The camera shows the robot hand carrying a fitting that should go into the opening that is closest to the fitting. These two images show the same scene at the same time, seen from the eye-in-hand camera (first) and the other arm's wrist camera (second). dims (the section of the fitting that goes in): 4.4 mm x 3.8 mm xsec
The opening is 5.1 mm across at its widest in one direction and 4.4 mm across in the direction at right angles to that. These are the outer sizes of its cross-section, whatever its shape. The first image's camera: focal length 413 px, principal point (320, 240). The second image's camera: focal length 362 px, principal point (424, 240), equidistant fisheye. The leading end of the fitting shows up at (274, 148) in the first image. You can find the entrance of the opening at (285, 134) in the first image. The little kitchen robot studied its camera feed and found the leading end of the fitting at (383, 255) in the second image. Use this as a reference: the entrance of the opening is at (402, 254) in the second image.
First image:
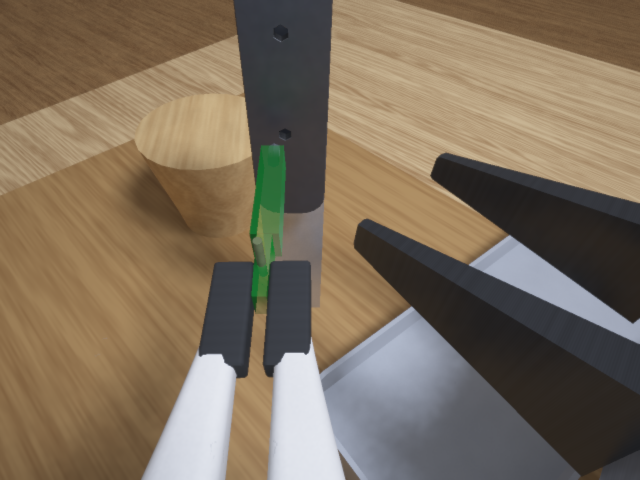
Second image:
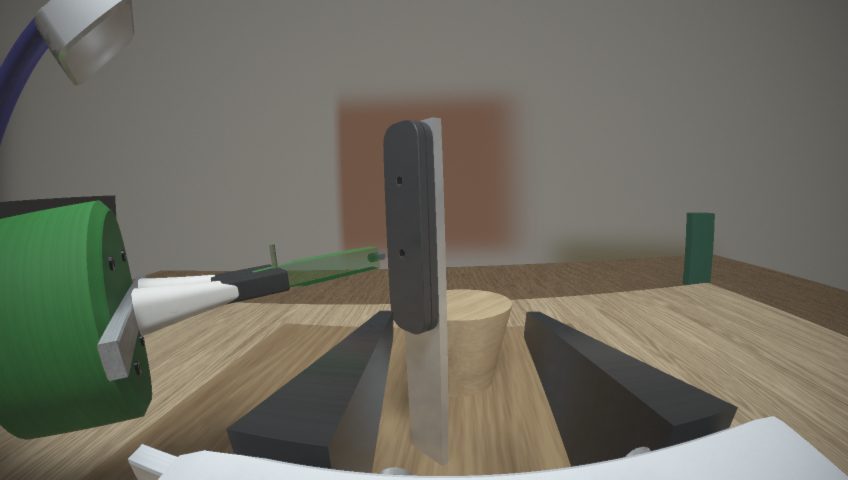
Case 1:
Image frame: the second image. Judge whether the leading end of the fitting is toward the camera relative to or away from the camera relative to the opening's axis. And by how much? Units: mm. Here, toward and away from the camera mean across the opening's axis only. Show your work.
The second image: tip at (383, 255), opening at (402, 254)
The first image: tip at (274, 148), opening at (285, 134)
Let g be the gap along the axis, d the offset away from the second image's camera, and s the offset downward in the second image
s ≈ -0.9 mm
In the second image it looks 9.2 mm out along the axis: 0.81 g + 0.58 d = 9.2
In the first image it looks -3.4 mm across the axis (right is positive): -0.96 d + 0.29 s = -3.4
Solving: g = 9.0 mm, d = 3.3 mm
=> Away, 3.3 mm
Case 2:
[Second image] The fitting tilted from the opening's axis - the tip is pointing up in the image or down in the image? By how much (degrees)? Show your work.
Tip at (383, 255)
30 mm back along its center line: (328, 266)
If it were straight, that would be at (328, 263)
The difference has a component of 3.1 px down in the image
At about 2.23 px/mm, that's 3.1 / 2.23 = 1.4 mm
Its rear end leans asin(1.4 / 30) = 3° that way, so its tip points up in the image
=> Up, 3°
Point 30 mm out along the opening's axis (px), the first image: (281, 186)
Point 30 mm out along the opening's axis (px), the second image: (349, 262)
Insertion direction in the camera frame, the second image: [0.77, -0.10, 0.63]
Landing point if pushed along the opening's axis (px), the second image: (398, 253)
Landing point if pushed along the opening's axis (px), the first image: (276, 133)
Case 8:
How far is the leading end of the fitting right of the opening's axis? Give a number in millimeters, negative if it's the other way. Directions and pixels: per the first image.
-3.4
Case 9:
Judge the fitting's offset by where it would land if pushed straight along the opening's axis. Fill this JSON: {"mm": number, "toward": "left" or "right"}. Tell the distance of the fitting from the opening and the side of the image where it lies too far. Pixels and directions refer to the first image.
{"mm": 3.4, "toward": "left"}
